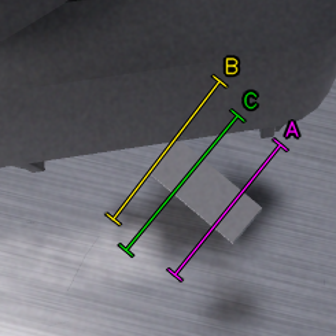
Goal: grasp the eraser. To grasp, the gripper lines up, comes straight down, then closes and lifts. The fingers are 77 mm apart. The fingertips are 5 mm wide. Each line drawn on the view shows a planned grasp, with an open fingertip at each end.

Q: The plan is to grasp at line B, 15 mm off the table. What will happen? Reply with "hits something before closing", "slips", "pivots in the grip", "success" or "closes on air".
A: closes on air
